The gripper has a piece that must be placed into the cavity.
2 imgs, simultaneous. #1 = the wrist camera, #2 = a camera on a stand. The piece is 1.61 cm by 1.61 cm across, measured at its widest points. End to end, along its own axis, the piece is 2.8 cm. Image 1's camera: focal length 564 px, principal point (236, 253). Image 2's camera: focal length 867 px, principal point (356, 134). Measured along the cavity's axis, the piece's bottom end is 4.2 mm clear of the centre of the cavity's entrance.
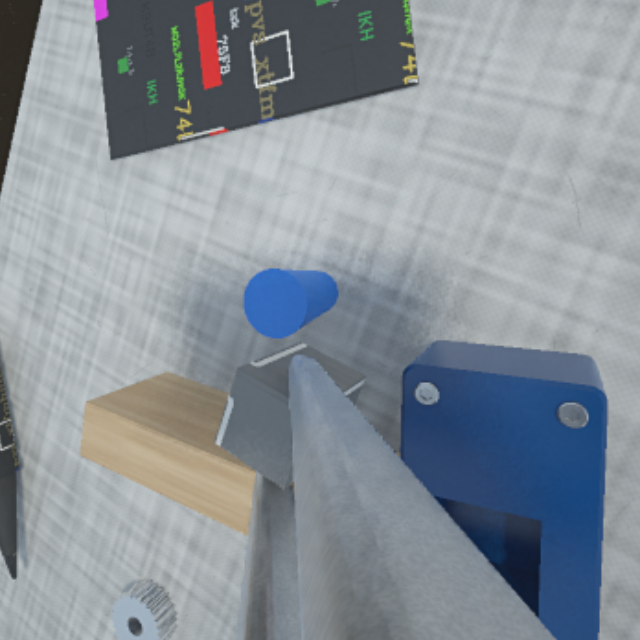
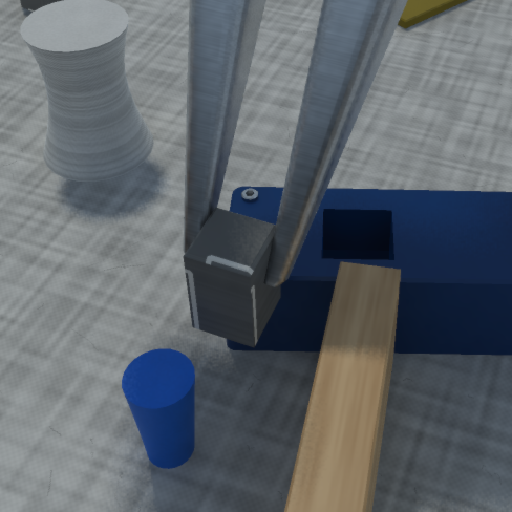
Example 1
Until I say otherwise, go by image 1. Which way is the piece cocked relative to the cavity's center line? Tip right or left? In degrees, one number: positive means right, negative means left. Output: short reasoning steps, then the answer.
Tip at (322, 389)
20 mm back along its center line: (278, 416)
If it were straight, that would be at (284, 416)
The difference has a component of 6.0 px left
At about 4.87 px/mm, that's 6.0 / 4.87 = 1.2 mm
Its rear end leans asin(1.2 / 20) = 3° that way, so its tip points right
So: 3

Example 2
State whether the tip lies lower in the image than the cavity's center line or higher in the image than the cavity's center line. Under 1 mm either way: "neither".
higher

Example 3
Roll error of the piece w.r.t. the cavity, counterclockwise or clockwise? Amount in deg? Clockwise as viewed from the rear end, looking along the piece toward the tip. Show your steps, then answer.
Across its tip, its midline runs from (295, 374) to (351, 406)
Matched to the cavity, that would run from (293, 384) to (353, 395)
So it's rolled about 19° clockwise
So: 19° clockwise
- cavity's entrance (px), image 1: (484, 555)
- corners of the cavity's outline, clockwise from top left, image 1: (433, 495), (541, 520), (538, 620), (431, 587)
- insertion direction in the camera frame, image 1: [0.49, -0.04, 0.87]
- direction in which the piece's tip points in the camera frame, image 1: [0.54, -0.05, 0.84]
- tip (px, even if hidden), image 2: (237, 314)
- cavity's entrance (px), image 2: (357, 233)
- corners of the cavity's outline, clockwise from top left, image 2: (323, 208), (392, 210), (394, 260), (321, 258)
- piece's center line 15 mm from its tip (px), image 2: (234, 274)
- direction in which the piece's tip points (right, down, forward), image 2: [-0.04, 0.75, 0.66]
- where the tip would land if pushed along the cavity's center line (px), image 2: (238, 325)
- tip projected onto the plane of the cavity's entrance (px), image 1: (329, 385)

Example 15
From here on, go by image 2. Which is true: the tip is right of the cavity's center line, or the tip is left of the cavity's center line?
left

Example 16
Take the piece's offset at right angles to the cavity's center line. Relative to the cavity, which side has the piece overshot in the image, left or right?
Left
